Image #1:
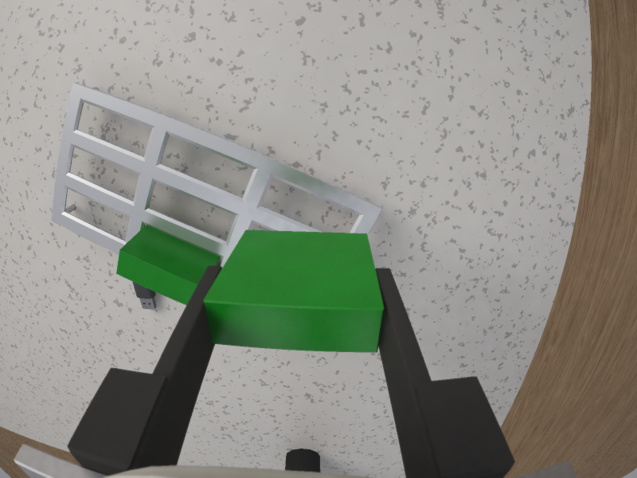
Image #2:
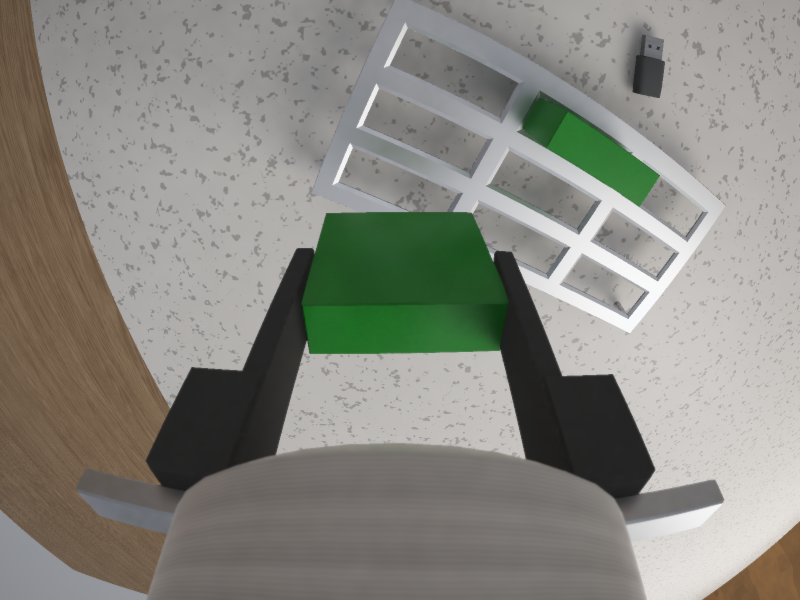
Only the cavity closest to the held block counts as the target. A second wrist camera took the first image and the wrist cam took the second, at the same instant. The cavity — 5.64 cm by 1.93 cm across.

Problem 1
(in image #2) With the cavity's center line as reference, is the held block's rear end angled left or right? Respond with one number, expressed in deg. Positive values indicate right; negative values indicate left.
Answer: 2.9
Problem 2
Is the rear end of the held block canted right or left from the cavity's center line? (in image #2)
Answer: right
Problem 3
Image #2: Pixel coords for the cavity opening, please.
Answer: (398, 188)
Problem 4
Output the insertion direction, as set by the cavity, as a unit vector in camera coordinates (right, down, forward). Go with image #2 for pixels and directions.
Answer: [0.02, -0.56, 0.83]
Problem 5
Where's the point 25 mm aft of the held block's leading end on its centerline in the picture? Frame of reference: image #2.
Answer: (401, 265)
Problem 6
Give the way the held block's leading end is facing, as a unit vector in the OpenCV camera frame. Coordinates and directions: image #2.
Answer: [-0.03, -0.58, 0.81]
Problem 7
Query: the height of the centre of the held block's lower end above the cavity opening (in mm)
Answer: 51.4
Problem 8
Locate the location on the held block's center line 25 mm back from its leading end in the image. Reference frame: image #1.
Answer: (301, 276)
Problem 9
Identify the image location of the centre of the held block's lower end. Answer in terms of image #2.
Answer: (399, 232)
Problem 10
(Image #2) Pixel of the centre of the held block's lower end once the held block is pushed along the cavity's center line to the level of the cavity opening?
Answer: (401, 188)
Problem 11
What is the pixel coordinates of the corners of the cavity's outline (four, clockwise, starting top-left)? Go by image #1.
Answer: (272, 178), (359, 216), (345, 242), (260, 206)
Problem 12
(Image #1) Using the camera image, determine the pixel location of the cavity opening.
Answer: (310, 211)
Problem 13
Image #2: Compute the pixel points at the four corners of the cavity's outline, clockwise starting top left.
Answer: (352, 148), (457, 194), (440, 226), (337, 183)
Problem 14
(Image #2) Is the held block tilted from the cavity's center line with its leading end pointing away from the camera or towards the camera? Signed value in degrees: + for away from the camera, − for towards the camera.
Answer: -1.0
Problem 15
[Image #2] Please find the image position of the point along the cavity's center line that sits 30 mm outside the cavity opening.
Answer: (396, 211)
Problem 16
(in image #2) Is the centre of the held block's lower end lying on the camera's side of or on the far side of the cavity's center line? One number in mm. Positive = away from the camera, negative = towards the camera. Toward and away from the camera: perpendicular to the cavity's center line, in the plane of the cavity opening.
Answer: 0.0
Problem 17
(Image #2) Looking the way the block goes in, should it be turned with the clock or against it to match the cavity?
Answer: With it
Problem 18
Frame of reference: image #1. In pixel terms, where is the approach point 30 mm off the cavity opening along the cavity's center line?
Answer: (309, 230)
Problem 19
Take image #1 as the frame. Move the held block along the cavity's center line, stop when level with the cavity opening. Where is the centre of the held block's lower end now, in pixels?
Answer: (307, 211)
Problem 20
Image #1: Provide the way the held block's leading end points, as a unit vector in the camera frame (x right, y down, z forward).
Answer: [0.04, -0.40, 0.92]
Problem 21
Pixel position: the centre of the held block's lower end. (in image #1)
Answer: (305, 249)
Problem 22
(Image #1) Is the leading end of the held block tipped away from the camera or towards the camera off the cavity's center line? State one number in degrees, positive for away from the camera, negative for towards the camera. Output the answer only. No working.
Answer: 1.0
